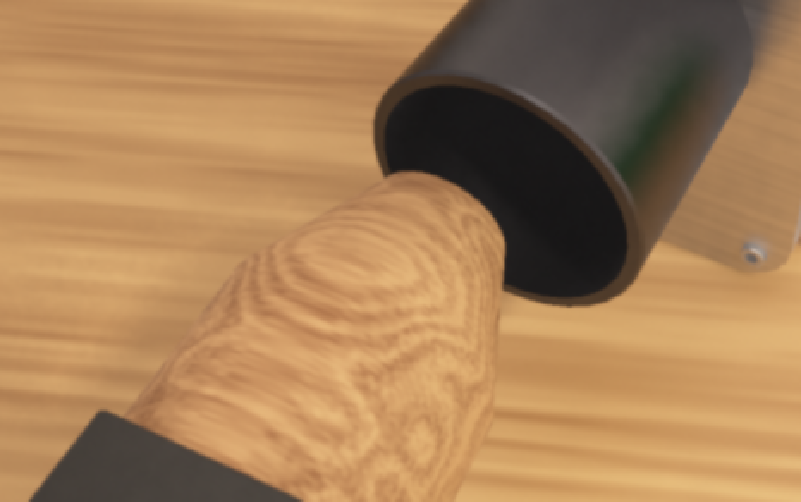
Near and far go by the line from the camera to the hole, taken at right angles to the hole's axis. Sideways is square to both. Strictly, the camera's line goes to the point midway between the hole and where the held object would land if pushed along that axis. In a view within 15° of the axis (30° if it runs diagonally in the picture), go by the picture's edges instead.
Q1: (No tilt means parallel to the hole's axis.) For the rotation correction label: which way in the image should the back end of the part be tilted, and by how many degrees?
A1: Left, 5°

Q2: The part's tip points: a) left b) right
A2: a

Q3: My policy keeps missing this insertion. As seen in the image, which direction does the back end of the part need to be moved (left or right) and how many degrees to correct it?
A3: Left, 5 degrees

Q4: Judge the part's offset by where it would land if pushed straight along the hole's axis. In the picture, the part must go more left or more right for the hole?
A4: More right
